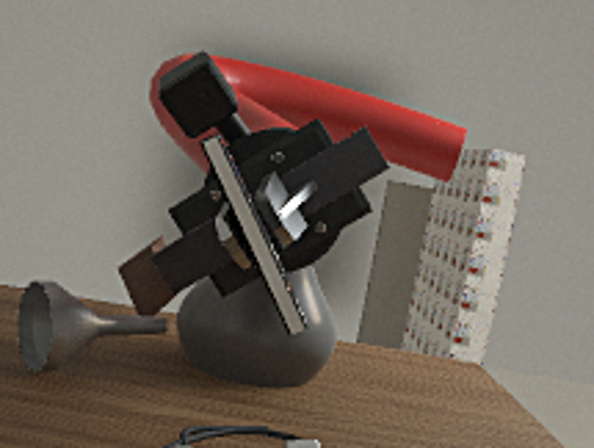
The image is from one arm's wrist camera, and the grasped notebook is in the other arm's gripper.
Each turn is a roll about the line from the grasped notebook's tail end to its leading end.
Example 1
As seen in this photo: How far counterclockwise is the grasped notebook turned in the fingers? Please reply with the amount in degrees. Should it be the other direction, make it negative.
-6
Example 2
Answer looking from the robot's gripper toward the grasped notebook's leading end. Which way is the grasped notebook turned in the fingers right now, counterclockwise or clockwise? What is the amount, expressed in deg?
counterclockwise, 6 degrees
